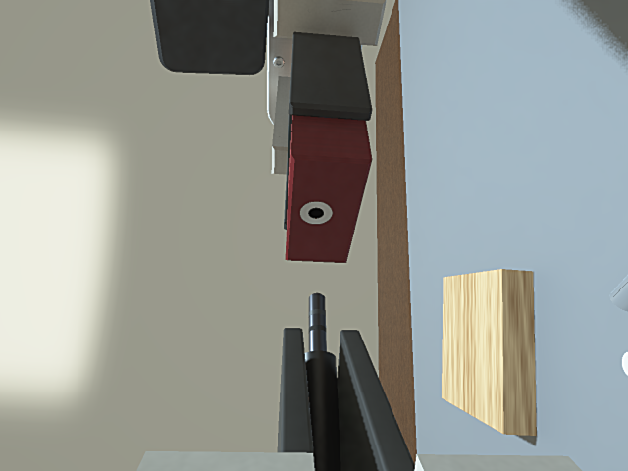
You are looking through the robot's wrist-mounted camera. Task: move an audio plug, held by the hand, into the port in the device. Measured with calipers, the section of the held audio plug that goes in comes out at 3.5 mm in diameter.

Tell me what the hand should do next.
It's lined up and straight, so slide it straight in.
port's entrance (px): (316, 213)
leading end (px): (316, 296)
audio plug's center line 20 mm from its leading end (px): (318, 390)
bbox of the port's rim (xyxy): [308, 207, 323, 218]
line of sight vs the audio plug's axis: 58°
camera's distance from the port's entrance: 10.4 cm
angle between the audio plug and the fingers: 39°
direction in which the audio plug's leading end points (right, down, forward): [-0.01, -0.76, 0.65]
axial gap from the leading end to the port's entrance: 24.6 mm
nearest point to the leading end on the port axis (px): (317, 296)
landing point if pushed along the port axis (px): (315, 213)
